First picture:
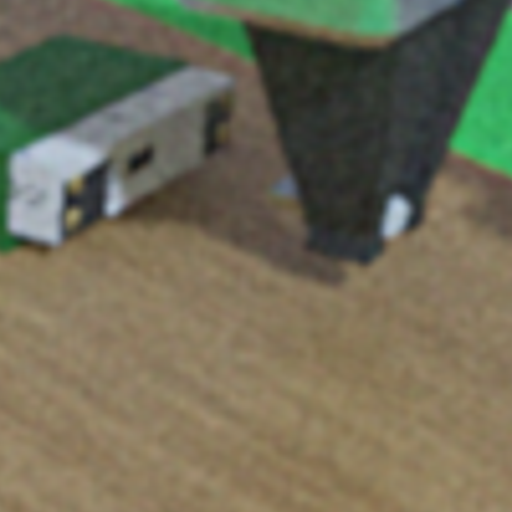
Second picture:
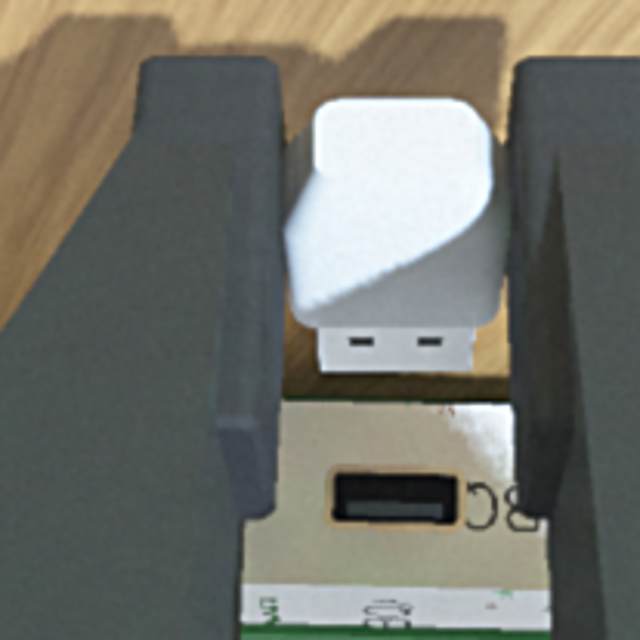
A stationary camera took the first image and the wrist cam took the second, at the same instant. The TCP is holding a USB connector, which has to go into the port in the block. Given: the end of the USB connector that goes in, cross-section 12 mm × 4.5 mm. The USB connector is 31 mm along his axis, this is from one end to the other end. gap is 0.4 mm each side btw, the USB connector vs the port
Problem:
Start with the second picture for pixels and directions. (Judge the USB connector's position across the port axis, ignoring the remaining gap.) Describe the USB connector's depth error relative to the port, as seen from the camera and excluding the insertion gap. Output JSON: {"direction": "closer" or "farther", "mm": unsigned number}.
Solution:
{"direction": "closer", "mm": 1.2}

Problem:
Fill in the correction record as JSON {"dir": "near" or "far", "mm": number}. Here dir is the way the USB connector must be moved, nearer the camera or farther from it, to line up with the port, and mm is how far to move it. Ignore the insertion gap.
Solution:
{"dir": "far", "mm": 1.2}
